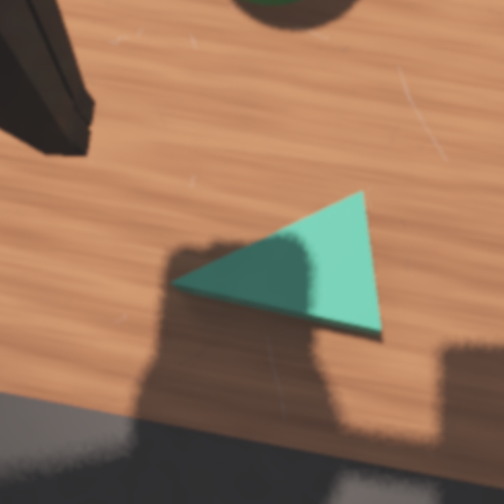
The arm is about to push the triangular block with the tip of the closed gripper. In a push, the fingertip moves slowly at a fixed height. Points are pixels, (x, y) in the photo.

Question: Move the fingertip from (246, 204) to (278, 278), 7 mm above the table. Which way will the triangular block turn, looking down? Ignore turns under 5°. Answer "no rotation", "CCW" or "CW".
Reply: CCW

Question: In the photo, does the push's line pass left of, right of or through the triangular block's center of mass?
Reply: Left of it

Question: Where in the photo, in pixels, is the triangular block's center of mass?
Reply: (305, 271)

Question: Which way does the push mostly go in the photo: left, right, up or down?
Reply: down
